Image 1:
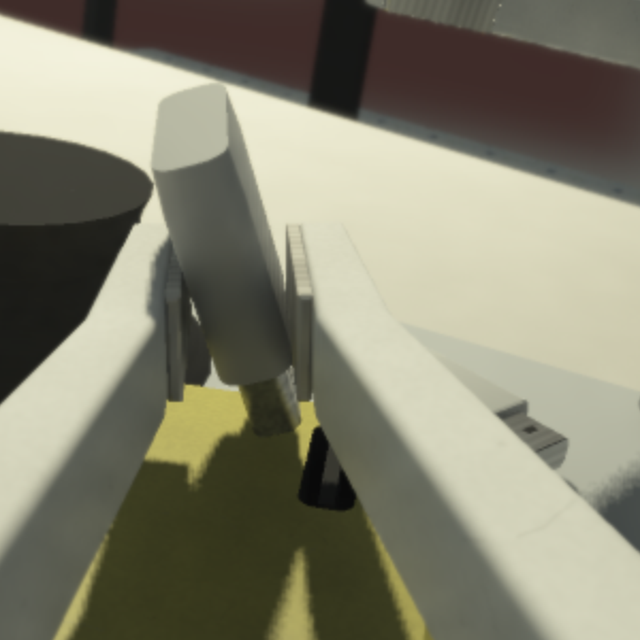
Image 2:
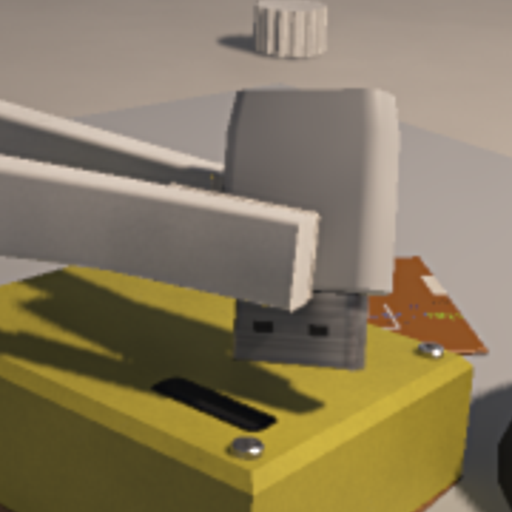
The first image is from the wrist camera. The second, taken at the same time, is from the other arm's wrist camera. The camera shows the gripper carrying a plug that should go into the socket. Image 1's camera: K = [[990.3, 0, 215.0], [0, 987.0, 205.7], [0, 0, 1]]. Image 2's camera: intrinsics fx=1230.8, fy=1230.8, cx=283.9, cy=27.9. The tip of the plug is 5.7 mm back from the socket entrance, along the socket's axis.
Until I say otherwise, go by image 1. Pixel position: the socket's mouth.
[332, 464]

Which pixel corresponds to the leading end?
[273, 388]

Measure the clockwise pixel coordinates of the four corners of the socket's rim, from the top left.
[314, 422], [364, 430], [353, 513], [295, 504]

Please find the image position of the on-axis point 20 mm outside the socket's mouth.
[345, 320]

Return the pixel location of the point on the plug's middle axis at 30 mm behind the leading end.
[213, 195]

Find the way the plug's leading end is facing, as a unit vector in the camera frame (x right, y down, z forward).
[0.27, 0.86, 0.43]

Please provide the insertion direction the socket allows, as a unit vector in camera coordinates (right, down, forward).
[-0.05, 0.96, 0.29]

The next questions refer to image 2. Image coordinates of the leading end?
[296, 365]

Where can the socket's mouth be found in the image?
[213, 403]

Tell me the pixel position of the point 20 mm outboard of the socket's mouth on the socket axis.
[225, 269]

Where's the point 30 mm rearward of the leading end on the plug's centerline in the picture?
[310, 159]

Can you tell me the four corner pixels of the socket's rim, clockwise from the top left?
[144, 387], [176, 374], [283, 419], [254, 435]

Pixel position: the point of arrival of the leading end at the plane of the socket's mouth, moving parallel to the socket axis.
[293, 402]

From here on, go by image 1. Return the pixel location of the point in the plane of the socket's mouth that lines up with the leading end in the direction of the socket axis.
[271, 425]

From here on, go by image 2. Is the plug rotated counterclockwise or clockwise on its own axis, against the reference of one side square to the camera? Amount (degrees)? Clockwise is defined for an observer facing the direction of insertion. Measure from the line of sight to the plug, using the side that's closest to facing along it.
clockwise, 23 degrees

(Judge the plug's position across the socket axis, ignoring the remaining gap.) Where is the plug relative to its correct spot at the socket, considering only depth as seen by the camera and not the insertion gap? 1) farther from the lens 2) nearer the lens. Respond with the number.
1

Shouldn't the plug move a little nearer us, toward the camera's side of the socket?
Yes

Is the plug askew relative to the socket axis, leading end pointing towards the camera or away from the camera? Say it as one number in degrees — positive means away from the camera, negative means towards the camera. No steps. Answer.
-21

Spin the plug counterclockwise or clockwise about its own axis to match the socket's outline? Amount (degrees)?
clockwise, 11 degrees
